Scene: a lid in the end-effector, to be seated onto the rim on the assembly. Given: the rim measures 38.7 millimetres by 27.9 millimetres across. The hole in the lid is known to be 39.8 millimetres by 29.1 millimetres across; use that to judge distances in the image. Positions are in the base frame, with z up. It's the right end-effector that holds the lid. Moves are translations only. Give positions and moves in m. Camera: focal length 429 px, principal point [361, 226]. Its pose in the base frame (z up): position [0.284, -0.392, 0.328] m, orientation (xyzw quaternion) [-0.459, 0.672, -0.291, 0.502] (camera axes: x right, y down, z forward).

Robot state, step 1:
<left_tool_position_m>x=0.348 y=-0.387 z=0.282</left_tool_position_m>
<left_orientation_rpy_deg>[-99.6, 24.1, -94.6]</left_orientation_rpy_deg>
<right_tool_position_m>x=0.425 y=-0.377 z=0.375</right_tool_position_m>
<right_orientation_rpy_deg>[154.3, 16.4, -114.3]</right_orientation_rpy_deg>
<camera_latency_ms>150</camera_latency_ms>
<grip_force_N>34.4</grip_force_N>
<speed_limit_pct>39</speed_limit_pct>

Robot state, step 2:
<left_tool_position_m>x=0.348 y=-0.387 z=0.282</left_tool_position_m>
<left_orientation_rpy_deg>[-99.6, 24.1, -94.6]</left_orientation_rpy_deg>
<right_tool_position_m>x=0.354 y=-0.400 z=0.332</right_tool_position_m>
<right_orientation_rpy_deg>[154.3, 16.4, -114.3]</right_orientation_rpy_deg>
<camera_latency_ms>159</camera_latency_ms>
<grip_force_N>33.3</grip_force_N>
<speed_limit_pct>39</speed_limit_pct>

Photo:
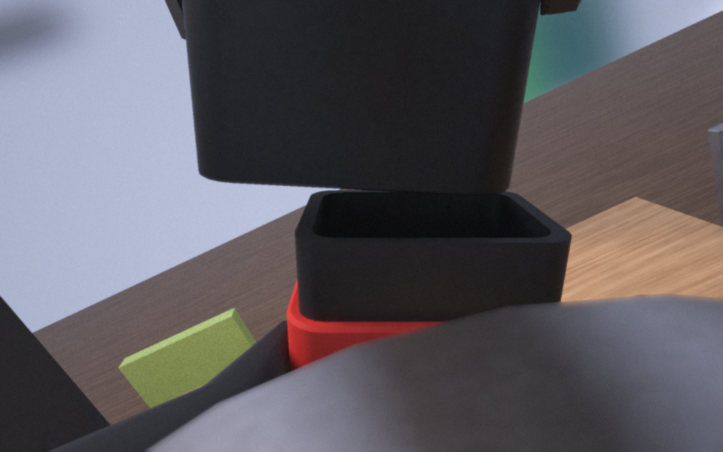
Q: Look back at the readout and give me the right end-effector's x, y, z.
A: x=0.354 y=-0.400 z=0.332

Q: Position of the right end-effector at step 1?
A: x=0.425 y=-0.377 z=0.375
